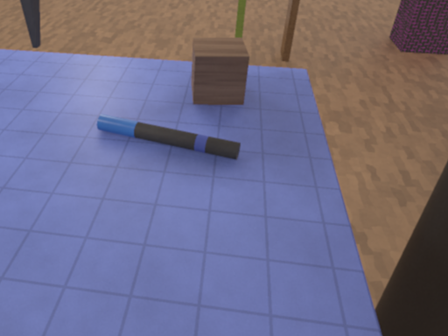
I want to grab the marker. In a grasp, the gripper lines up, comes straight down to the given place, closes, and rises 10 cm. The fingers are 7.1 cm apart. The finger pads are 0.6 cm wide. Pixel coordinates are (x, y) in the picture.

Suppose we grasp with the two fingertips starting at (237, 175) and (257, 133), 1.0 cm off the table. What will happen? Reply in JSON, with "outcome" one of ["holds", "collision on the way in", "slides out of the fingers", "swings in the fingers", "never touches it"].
{"outcome": "never touches it"}
